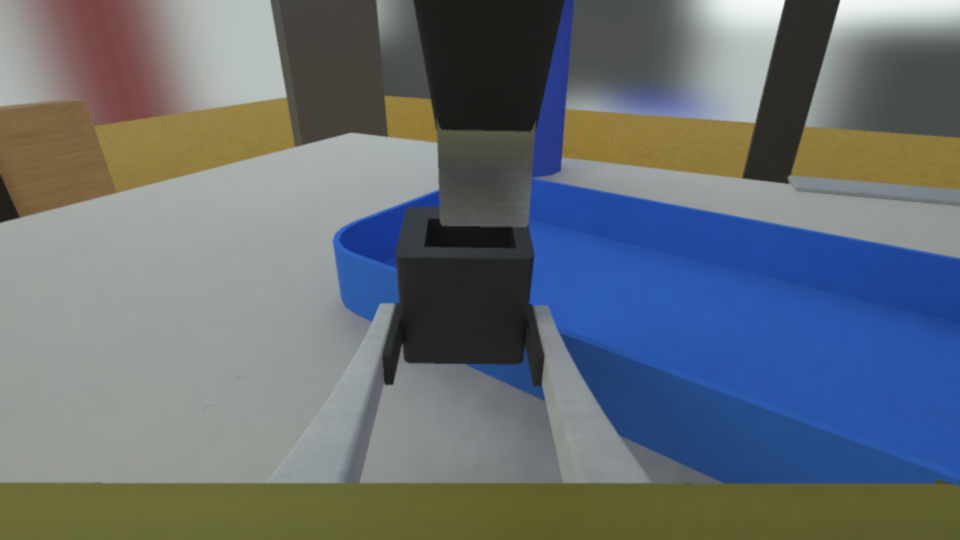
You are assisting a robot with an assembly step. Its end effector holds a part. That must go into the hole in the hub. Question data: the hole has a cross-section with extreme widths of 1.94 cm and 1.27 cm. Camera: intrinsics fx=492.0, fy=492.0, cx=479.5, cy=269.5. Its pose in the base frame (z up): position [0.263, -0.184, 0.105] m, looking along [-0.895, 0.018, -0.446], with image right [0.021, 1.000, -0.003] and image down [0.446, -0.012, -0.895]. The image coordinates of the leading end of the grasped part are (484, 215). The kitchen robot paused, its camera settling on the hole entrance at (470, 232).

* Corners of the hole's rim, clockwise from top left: (428, 218), (511, 219), (516, 248), (423, 247)
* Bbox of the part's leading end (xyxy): [442, 204, 525, 226]
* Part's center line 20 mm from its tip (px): (486, 114)
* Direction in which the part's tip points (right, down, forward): [-0.01, 0.85, 0.52]
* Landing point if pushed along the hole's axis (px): (482, 248)
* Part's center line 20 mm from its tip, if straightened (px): (487, 115)
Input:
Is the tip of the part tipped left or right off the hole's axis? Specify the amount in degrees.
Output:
Right, 1 degree
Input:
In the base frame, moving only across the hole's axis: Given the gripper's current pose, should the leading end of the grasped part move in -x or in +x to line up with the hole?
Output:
-x
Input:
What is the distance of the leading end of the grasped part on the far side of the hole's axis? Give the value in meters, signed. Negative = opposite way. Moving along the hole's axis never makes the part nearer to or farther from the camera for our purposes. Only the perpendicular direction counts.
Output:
-0.006
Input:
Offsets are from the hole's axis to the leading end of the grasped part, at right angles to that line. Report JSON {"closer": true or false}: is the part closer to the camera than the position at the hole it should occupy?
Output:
{"closer": true}
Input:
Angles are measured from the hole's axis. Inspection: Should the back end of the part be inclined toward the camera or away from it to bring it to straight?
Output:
The back end should be inclined 2° toward the camera.
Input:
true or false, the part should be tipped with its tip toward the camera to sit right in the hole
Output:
false
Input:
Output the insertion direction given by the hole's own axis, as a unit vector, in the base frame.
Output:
[-0.13, -0.03, -0.99]
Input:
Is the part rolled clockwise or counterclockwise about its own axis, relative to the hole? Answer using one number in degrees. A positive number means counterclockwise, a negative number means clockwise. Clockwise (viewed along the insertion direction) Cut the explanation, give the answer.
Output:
-1
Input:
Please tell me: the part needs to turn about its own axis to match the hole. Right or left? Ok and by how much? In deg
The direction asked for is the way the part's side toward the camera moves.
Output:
Right, 1 degree
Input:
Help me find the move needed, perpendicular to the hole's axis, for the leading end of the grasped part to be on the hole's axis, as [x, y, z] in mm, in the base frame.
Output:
[-6.4, -2.7, 0.9]
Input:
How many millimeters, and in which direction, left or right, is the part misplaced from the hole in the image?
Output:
3 mm, right
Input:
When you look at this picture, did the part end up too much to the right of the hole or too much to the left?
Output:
right
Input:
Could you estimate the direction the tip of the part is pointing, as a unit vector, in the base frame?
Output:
[-0.09, -0.01, -1.00]
